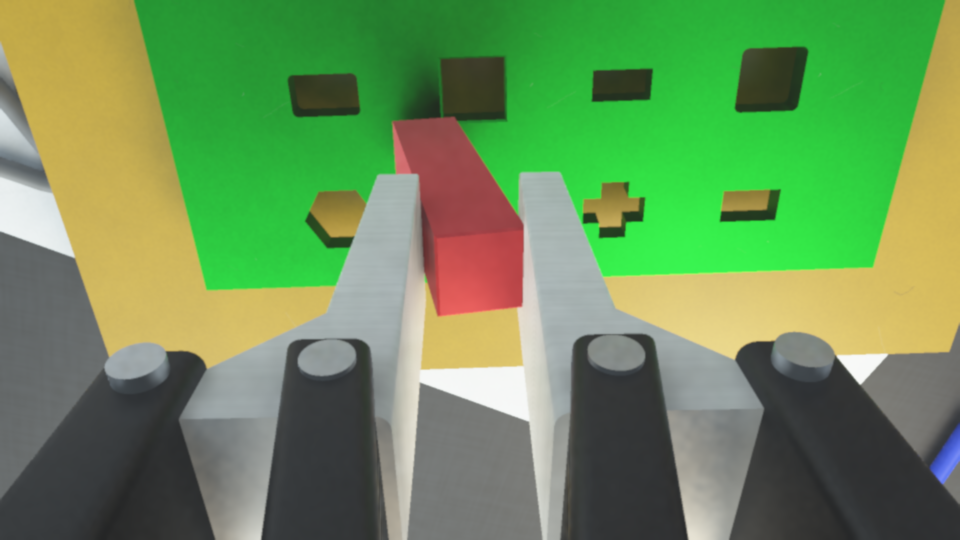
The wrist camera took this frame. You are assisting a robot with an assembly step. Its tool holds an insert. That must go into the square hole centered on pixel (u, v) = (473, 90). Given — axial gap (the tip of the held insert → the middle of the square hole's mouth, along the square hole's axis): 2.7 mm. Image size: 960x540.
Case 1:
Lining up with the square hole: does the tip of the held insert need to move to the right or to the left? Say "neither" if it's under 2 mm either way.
Right
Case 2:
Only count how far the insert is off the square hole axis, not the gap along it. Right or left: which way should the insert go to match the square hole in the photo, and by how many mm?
Right, 8.0 mm
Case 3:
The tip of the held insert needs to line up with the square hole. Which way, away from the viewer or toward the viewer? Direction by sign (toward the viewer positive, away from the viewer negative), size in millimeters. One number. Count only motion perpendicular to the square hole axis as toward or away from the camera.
+10.4
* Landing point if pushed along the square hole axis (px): (425, 143)
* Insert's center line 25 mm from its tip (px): (447, 197)
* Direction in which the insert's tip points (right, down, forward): [-0.20, -0.44, 0.88]
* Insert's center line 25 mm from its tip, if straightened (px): (417, 207)
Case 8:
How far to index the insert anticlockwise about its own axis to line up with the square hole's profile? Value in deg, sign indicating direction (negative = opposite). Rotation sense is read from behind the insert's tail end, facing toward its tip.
+1.3
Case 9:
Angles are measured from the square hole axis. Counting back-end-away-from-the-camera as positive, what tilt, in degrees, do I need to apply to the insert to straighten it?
4.0 degrees
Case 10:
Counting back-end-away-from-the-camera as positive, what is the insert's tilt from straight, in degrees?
-4.0 degrees
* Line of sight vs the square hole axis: 16.4 deg
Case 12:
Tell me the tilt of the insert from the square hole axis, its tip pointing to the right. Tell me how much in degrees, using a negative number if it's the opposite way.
-10.2
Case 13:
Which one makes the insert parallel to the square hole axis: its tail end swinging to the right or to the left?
Left
